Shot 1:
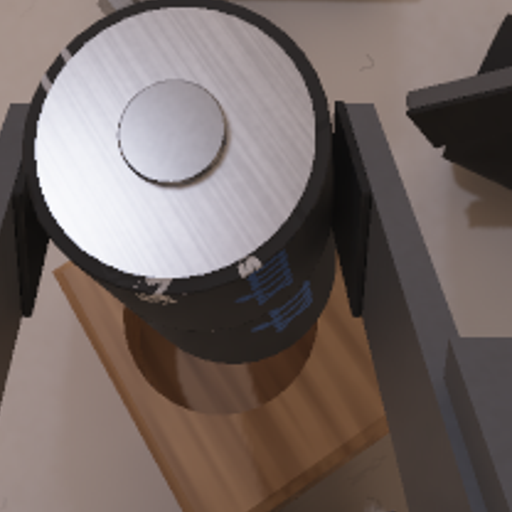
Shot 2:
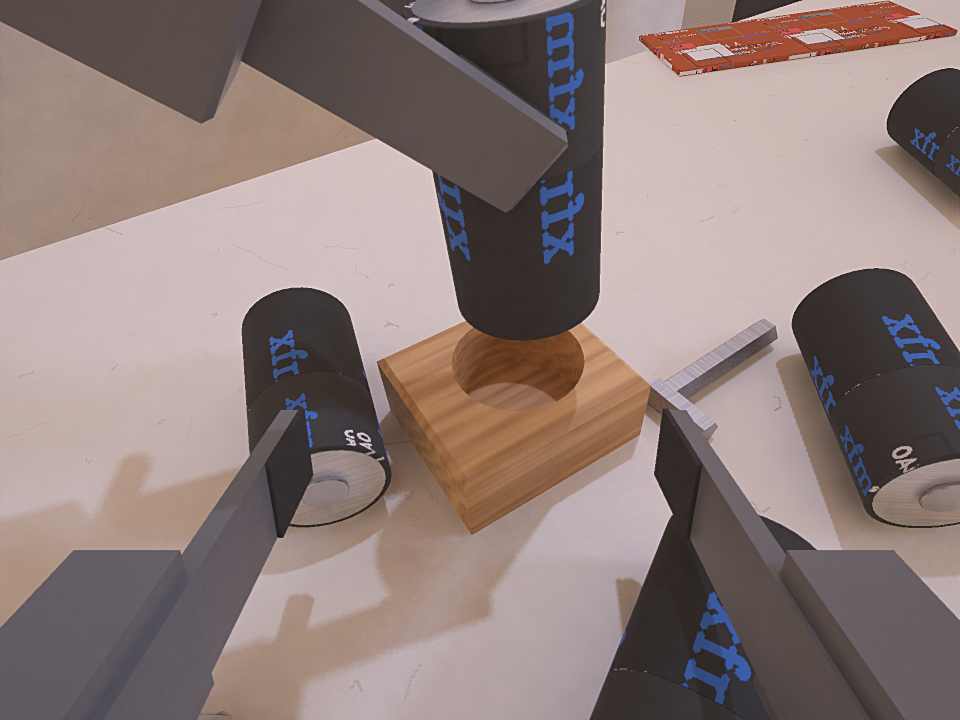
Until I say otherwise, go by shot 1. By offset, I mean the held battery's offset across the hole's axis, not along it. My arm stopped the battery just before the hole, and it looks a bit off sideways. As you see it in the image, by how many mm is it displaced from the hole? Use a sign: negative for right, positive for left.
-4 mm
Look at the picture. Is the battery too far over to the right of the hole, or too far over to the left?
right
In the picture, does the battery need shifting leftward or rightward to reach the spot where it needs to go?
It needs shifting leftward.
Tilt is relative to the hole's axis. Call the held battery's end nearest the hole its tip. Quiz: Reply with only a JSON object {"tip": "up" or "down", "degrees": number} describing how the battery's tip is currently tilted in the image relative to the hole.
{"tip": "up", "degrees": 3}
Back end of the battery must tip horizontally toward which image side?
Right
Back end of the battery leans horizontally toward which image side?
Left
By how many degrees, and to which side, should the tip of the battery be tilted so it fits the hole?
3° to the left
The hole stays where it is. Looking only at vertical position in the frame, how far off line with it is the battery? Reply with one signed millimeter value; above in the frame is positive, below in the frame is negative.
+3 mm
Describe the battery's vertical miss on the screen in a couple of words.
Too far up
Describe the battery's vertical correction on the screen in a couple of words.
Move it down
